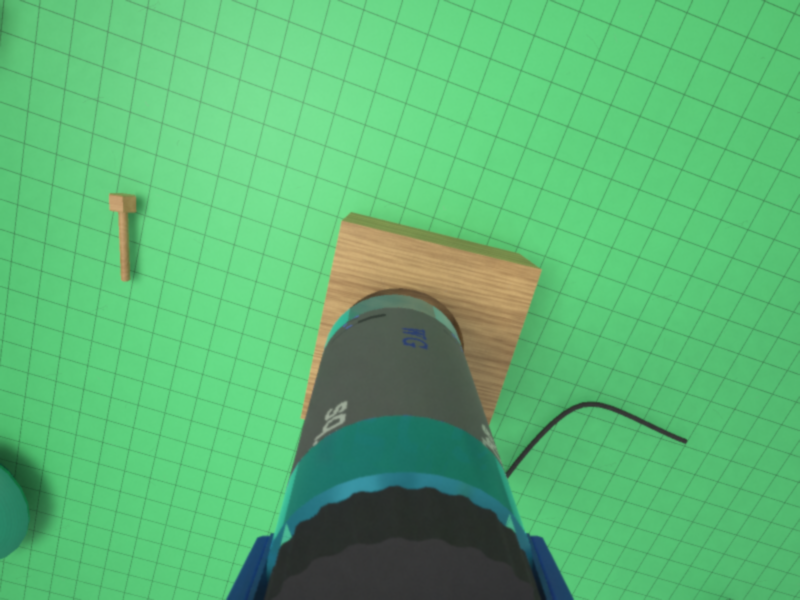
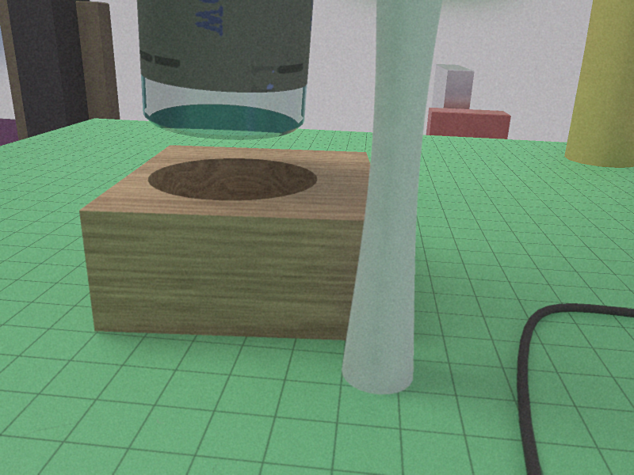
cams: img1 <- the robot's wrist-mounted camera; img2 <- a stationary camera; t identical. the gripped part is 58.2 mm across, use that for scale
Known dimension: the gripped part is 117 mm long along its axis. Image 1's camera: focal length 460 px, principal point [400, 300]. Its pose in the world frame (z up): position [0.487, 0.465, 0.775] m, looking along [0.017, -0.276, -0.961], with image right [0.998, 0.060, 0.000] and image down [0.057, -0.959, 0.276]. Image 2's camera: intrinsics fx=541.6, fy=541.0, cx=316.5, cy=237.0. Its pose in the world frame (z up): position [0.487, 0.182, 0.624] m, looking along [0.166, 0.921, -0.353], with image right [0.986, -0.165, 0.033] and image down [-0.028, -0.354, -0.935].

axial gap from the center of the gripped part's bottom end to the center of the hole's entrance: 20.0 mm

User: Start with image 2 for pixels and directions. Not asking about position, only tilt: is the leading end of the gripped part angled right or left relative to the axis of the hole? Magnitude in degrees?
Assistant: left, 2.1°

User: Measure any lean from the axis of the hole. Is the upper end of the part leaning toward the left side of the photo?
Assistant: No
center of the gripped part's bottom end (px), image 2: [225, 119]

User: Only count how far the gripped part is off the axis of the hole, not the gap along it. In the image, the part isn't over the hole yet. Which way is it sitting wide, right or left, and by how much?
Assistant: Left, 2.8 mm

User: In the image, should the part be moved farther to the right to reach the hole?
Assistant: Yes
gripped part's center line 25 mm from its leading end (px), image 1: [393, 388]
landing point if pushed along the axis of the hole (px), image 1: [393, 339]
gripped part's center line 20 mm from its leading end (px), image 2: [226, 63]
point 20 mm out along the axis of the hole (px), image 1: [398, 369]
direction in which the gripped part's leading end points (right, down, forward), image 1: [-0.03, -0.36, 0.93]
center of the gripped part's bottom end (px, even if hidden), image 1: [392, 356]

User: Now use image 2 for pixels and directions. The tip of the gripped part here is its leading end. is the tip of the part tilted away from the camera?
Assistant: yes

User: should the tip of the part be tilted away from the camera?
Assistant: no
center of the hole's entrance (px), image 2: [234, 176]
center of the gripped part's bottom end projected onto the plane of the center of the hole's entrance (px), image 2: [227, 172]

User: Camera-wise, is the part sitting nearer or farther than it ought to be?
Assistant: farther
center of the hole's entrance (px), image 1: [398, 351]

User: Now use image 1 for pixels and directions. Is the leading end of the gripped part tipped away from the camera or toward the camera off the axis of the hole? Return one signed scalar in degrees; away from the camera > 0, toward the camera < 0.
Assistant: -4.9

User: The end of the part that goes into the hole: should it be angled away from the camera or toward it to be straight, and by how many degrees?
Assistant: Away from the camera, 4.9°

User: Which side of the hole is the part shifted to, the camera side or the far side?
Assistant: The camera side, 5.9 mm.

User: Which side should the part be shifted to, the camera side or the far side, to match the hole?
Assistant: The far side, 5.9 mm.
